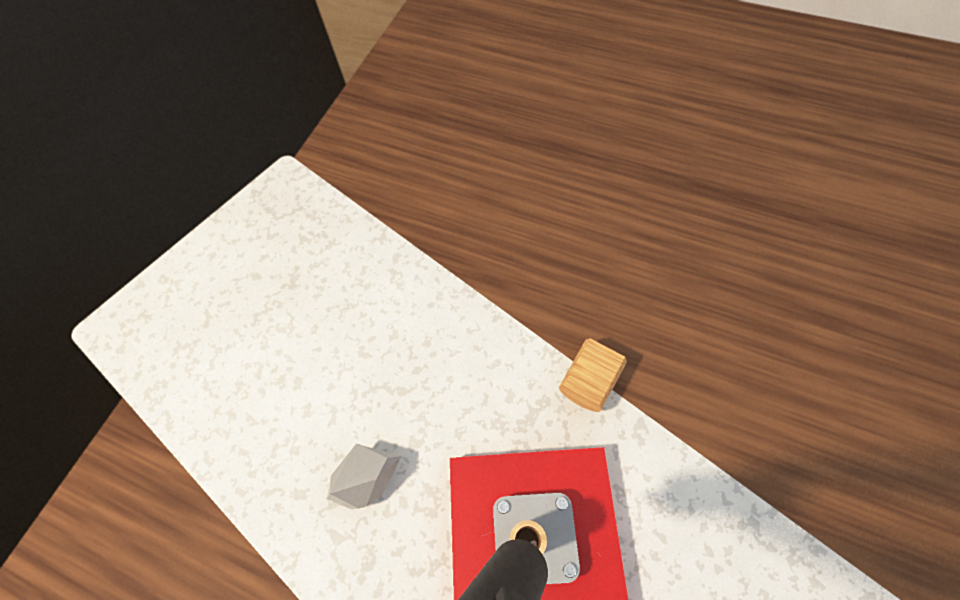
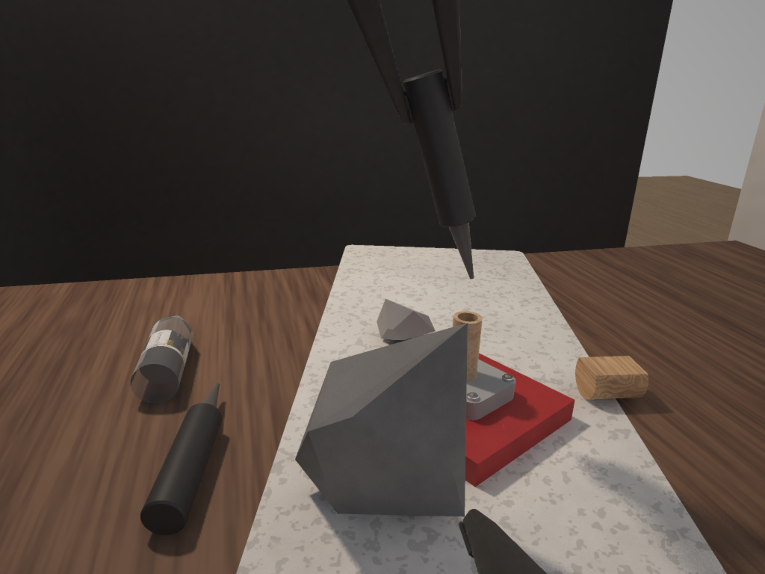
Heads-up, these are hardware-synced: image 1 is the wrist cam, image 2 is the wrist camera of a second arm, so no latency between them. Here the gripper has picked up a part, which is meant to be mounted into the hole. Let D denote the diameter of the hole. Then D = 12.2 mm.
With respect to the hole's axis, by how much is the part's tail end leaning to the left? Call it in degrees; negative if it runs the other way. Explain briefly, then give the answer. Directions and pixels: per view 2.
Tip at [471, 278]
50 mm back along its center line: [451, 193]
If it were straight, that would be at [480, 190]
The difference has a component of 28.1 px to the left
At about 1.89 px/mm, that's 28.1 / 1.89 = 14.9 mm
Its tail end leans asin(14.9 / 50) = 17° that way, so its tip points to the right
Final answer: 17

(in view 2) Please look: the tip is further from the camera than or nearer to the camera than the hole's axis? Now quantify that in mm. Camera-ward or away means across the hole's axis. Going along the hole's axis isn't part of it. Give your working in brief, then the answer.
Tip at [471, 278], hole at [467, 317]
Gap along the axis ≈ 25.2 mm
Pushed straight in, it lands at [468, 318]
Its miss has a component of 1.5 px nearer to the camera
Scale that way ≈ 0.71 px/mm
Offset = 1.5 / 0.71 = 2.1 mm
Final answer: nearer, 2.1 mm
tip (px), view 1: [533, 543]
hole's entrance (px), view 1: [528, 540]
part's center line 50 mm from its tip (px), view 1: [511, 583]
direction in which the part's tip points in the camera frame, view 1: [0.24, 0.19, 0.95]
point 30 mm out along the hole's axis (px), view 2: [472, 269]
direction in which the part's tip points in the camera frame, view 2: [0.27, 0.89, 0.35]
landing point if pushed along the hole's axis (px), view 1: [531, 543]
